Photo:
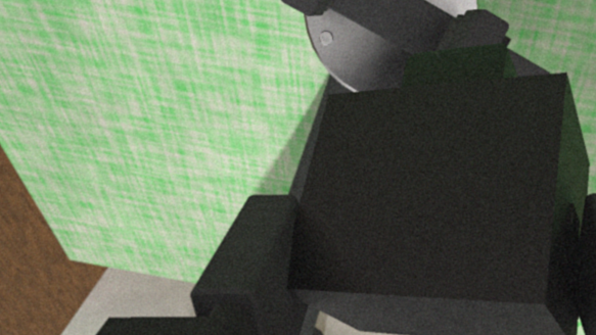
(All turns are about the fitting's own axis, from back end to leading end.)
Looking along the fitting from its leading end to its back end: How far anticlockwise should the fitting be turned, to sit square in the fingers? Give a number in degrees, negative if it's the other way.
20

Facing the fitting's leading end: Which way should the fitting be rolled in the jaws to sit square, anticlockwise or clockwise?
anticlockwise

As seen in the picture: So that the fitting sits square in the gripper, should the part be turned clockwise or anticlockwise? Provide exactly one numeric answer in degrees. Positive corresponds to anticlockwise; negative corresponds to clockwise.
-20

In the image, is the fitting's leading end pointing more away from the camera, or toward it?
away
